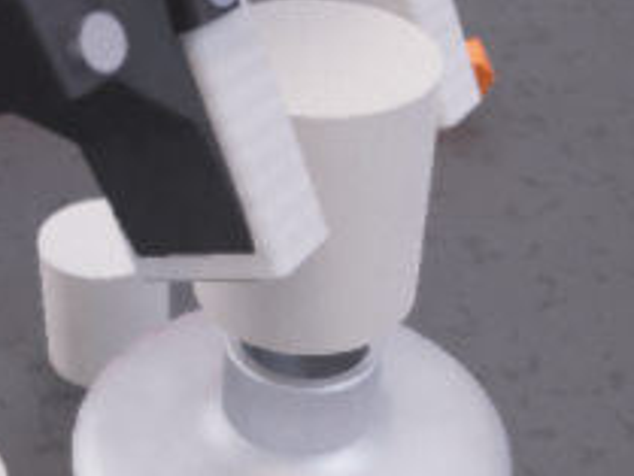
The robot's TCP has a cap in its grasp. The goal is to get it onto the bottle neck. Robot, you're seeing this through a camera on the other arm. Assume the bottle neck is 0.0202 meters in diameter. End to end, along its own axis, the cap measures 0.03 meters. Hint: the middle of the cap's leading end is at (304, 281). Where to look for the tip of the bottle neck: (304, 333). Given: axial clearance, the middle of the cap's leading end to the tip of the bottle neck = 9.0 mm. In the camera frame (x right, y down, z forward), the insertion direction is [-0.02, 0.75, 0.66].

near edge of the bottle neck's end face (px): (299, 387)
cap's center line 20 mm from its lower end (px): (311, 136)
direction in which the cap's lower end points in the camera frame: [0.01, 0.74, 0.67]
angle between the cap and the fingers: 25.1 degrees
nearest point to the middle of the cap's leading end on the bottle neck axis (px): (310, 276)
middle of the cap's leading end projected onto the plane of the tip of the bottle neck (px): (299, 338)
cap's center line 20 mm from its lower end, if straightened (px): (317, 136)
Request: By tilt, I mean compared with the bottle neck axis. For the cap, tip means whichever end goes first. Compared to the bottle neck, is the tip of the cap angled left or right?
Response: Right.
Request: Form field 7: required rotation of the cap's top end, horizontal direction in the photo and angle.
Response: Right, 1.8°
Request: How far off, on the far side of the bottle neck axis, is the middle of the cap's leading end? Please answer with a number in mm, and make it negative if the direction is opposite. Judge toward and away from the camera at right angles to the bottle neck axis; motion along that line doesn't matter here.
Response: -1.0
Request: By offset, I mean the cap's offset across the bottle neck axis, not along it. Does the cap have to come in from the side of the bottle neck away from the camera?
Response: No
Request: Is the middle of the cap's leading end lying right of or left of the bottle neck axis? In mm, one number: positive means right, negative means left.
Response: -0.6
